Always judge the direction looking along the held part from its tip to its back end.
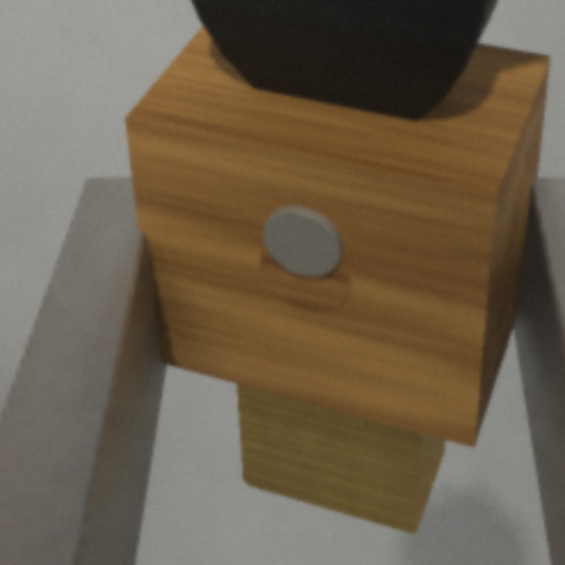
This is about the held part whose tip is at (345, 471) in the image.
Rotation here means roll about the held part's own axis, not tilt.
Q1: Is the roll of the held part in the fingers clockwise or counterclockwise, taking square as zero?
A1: Counterclockwise
